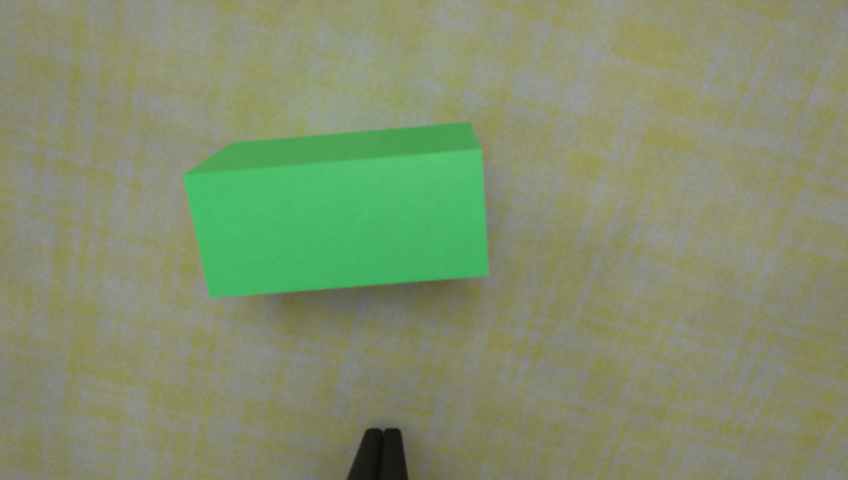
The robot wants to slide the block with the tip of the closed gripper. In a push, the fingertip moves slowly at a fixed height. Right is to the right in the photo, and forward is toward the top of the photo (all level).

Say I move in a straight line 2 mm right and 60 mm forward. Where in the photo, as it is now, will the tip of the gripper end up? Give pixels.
(389, 164)

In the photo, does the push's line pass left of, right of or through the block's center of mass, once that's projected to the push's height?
Right of it

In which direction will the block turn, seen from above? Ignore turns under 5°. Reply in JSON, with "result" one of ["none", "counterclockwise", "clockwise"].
{"result": "counterclockwise"}

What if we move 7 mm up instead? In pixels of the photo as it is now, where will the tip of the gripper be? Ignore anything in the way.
(382, 463)
